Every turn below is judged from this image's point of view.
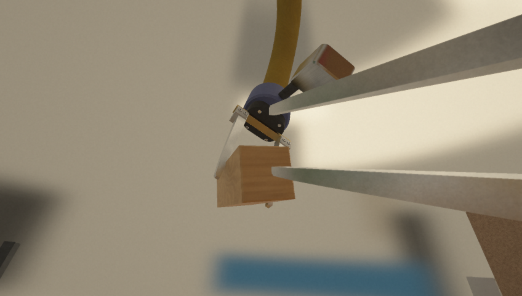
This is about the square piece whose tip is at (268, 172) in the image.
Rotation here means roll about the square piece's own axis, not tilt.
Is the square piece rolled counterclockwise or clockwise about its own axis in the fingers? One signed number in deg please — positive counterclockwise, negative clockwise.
30
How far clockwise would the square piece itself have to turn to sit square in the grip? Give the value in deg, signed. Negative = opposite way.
30
